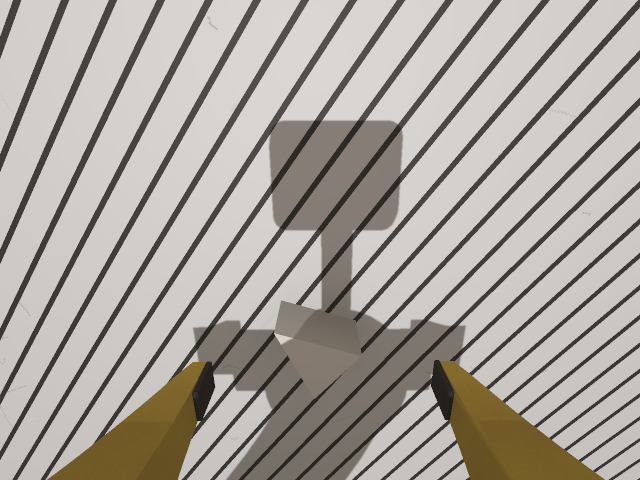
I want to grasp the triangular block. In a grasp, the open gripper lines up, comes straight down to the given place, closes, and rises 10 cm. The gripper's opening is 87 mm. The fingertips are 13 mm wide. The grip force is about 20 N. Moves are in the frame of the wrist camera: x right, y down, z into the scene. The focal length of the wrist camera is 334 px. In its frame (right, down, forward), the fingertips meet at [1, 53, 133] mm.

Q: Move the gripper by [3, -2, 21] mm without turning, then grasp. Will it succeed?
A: Yes.
